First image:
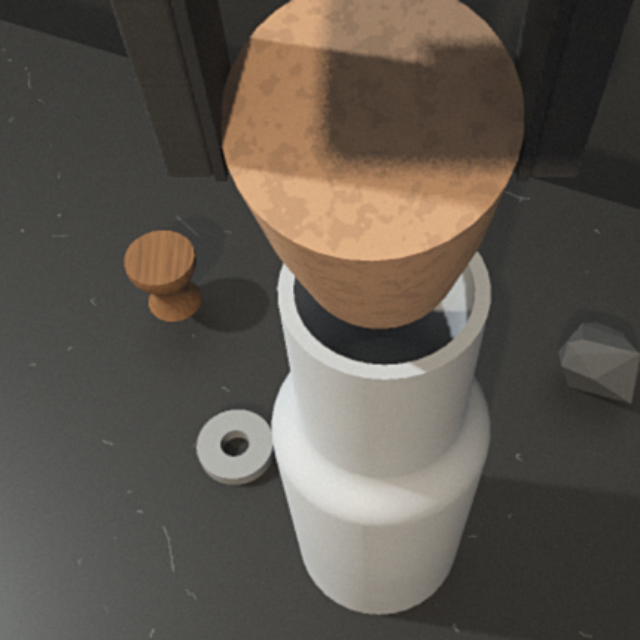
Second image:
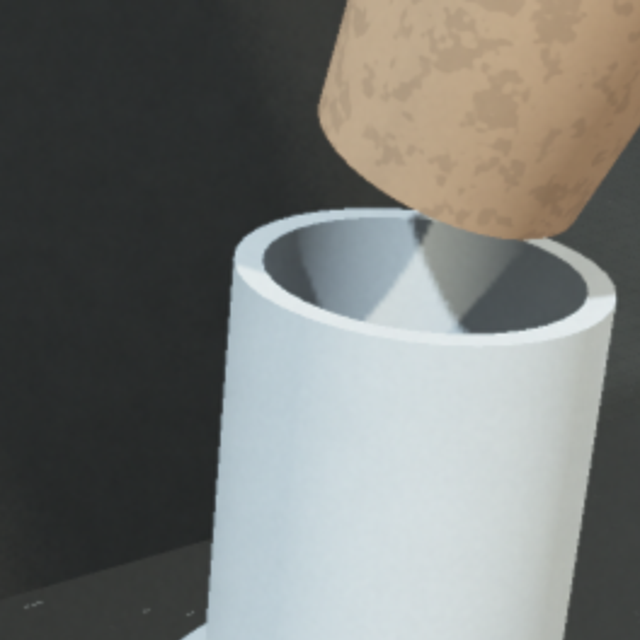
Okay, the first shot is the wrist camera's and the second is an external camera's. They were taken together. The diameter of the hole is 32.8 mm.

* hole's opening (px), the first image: (384, 287)
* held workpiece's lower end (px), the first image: (380, 248)
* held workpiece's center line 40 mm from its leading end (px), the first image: (371, 124)
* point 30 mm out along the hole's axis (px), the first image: (387, 163)
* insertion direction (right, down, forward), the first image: [0.00, 0.47, 0.88]
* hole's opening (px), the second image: (425, 272)
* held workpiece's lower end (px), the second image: (449, 156)
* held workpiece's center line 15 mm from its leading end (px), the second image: (512, 22)
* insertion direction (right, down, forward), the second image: [-0.10, 0.88, 0.46]
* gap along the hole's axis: 12.7 mm
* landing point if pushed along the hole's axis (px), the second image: (435, 278)
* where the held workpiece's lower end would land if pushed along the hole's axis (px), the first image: (379, 293)

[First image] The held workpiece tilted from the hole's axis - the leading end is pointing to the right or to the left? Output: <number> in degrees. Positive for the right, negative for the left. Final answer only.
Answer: 1.5

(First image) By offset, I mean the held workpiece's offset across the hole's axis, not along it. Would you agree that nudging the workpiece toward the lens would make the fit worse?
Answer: Yes

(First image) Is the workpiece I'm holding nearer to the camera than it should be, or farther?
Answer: It's nearer than it should be.

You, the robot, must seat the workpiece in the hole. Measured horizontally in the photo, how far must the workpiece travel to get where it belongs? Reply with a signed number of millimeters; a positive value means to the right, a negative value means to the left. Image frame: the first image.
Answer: +0.8 mm

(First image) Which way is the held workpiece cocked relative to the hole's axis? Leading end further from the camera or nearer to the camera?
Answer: further

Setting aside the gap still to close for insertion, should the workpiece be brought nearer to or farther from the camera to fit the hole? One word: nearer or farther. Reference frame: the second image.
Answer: farther

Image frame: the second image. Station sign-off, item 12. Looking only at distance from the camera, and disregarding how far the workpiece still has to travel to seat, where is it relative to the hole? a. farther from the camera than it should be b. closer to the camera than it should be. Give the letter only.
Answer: b

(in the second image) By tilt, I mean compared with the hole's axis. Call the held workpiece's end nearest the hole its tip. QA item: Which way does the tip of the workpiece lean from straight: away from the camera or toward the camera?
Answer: The tip leans 9.4° away from the camera.

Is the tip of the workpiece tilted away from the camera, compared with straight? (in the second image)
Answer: Yes
